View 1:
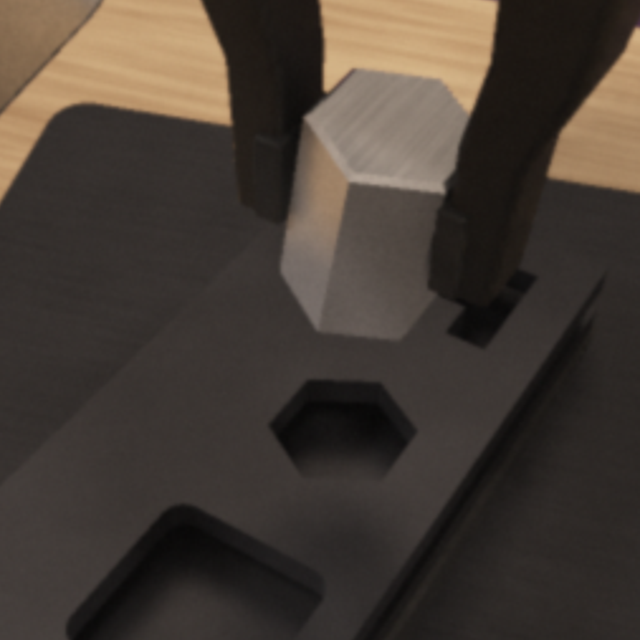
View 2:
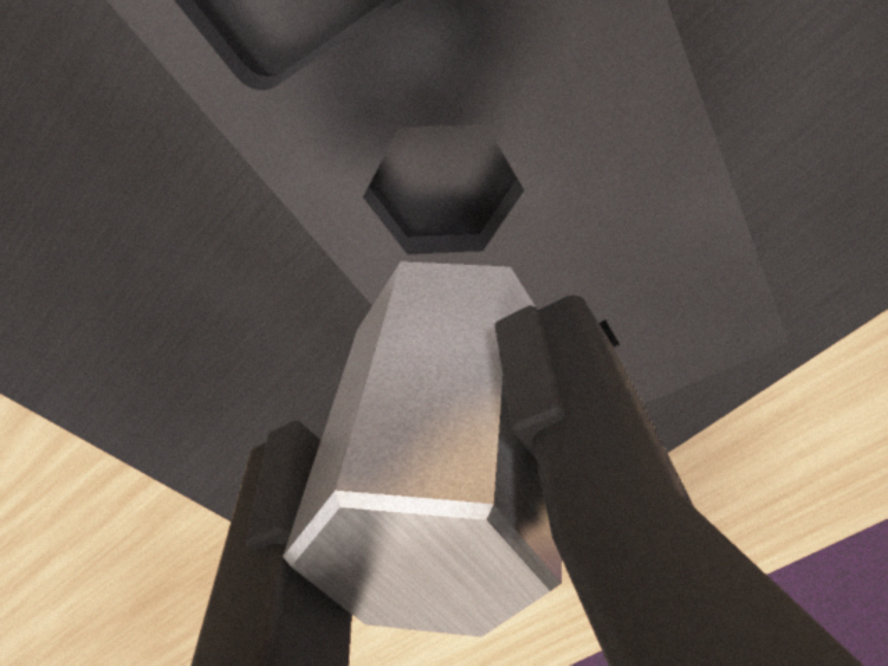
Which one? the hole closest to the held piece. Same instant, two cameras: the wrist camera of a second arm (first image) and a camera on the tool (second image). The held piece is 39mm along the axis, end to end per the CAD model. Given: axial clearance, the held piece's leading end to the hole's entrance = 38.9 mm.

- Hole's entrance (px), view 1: (343, 428)
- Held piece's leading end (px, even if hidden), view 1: (360, 283)
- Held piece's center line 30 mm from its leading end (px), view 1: (389, 163)
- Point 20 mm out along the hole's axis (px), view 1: (347, 359)
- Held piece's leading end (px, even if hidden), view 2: (456, 331)
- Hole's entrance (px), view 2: (443, 193)
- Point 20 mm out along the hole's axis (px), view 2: (449, 251)
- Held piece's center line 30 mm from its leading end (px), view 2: (429, 507)
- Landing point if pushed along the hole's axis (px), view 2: (443, 200)
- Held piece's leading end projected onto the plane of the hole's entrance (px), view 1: (349, 426)

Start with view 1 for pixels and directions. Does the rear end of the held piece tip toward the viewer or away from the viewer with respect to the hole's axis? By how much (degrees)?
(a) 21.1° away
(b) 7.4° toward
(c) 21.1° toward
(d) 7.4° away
b

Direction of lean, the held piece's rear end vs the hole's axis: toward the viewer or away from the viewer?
Toward

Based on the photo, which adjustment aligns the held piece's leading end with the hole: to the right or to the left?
Left

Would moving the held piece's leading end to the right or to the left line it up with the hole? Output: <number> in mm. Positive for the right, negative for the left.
-1.3

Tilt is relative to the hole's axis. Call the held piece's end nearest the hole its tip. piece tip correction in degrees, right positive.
6.1

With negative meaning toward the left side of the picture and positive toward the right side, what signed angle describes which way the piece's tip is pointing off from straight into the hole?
-6.1°

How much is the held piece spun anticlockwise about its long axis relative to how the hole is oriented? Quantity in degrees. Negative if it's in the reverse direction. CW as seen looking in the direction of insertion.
0.0

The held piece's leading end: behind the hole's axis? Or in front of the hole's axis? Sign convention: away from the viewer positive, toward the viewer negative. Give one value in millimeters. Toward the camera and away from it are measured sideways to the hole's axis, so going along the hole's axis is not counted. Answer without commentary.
0.7

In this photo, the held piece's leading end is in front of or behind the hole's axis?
Behind
